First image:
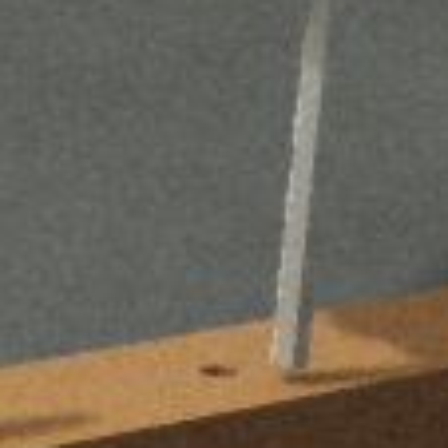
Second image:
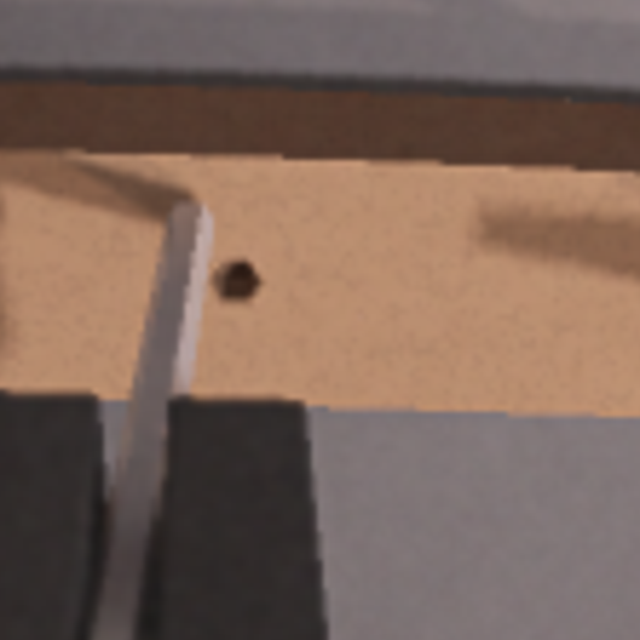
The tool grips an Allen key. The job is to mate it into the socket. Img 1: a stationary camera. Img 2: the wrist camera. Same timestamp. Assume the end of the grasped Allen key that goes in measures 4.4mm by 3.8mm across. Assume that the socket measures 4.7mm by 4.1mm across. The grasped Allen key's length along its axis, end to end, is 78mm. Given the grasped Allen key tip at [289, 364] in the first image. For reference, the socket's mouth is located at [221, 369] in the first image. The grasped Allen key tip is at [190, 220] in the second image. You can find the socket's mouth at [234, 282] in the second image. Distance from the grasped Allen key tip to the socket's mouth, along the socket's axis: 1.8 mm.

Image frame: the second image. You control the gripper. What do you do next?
Tilt the Allen key's rear end 3 degrees away from the camera, pivoting on its leading end. Move the Allen key 5 mm right and 7 mm away from the camera. Then push it straight in.
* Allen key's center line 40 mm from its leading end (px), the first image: [324, 22]
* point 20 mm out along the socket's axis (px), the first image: [230, 198]
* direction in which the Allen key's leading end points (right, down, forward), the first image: [-0.14, 0.97, 0.21]
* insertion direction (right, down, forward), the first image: [-0.09, 0.98, 0.19]
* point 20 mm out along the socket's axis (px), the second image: [227, 385]
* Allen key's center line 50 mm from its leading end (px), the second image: [143, 485]
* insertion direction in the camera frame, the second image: [-0.01, -0.49, 0.87]
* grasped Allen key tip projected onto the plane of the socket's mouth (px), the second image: [191, 212]
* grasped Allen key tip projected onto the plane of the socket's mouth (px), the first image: [288, 380]
